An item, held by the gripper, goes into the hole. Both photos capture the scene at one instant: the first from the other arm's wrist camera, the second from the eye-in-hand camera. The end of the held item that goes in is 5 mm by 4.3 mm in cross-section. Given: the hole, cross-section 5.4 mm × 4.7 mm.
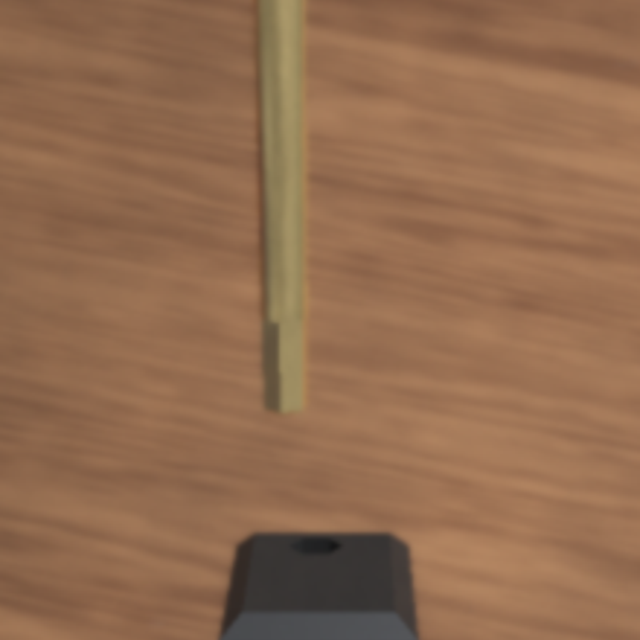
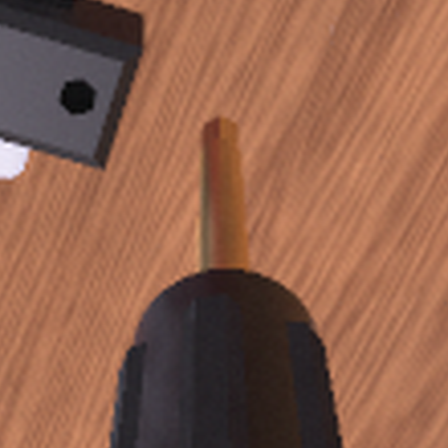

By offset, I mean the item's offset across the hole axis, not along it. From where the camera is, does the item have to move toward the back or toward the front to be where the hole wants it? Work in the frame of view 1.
front
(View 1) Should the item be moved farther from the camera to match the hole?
No
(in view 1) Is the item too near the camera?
No
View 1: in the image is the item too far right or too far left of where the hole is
too far left
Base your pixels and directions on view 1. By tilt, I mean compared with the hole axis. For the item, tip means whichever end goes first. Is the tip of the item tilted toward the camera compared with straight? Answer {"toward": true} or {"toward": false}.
{"toward": false}
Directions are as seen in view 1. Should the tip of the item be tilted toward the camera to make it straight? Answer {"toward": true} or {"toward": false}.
{"toward": true}
